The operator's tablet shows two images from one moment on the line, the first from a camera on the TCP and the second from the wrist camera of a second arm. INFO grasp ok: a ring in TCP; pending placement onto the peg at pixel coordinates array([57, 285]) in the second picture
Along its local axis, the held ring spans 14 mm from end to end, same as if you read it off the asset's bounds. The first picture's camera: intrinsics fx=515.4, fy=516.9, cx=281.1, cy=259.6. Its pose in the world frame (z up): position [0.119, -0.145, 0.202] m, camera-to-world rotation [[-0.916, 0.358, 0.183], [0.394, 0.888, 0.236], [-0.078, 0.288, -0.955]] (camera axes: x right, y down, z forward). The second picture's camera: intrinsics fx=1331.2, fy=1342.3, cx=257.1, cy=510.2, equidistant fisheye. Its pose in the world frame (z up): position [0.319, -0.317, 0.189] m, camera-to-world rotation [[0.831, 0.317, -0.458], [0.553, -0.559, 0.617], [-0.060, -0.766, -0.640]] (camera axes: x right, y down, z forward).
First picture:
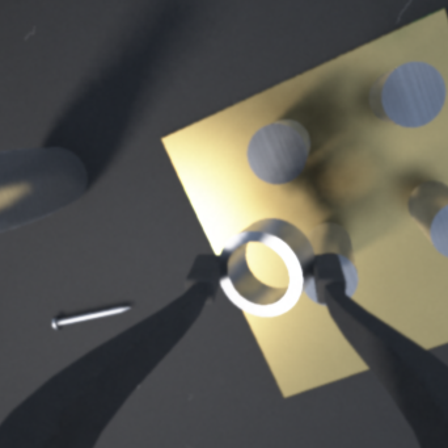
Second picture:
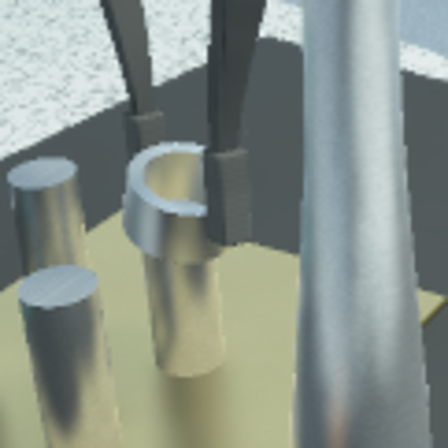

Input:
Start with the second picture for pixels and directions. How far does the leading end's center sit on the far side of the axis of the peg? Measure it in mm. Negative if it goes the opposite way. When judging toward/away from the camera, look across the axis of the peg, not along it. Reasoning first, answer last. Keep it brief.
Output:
Leading end at (179, 225), peg at (57, 285)
Gap along the axis ≈ 3.8 mm
Pushed straight on, it lands at (181, 240)
Its miss has a component of 27.6 px away from the camera
Scale that way ≈ 2.16 px/mm
Offset = 27.6 / 2.16 = 12.8 mm
Answer: 12.8
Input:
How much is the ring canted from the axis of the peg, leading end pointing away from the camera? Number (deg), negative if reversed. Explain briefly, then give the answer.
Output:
If it were straight, the ring would be seen about 63° from end-on
It's seen about 51° from end-on
Its tail end leans 63 - 51 = 12° towards the camera, so its leading end points away from the camera
Answer: 12
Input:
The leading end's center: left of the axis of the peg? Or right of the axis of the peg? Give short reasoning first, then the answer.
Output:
Leading end at (179, 225), peg at (57, 285)
Gap along the axis ≈ 3.8 mm
Pushed straight on, it lands at (181, 240)
Its miss has a component of 128.2 px right
Scale that way ≈ 4.5 px/mm
Offset = 128.2 / 4.5 = 28.5 mm
Answer: Right
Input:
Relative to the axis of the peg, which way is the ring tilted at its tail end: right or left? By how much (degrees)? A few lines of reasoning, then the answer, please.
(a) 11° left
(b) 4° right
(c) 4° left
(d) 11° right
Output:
Leading end at (179, 225)
10 mm back along its center line: (185, 190)
If it were straight, that would be at (175, 186)
The difference has a component of 8.4 px right
At about 4.52 px/mm, that's 8.4 / 4.52 = 1.9 mm
Its tail end leans asin(1.9 / 10) = 11° that way, so its leading end points left
Answer: d
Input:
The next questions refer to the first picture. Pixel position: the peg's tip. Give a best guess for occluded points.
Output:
(276, 154)
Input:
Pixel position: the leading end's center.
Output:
(275, 258)
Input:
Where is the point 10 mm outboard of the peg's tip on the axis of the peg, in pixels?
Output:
(273, 157)
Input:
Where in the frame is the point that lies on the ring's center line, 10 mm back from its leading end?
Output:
(263, 270)
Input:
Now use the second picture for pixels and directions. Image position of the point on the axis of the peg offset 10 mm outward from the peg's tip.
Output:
(51, 245)
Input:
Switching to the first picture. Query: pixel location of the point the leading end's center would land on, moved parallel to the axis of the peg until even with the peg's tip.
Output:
(276, 255)
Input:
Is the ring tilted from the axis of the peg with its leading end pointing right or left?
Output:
Right
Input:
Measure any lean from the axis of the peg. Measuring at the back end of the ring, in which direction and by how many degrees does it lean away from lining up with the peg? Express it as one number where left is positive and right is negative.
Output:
+16°
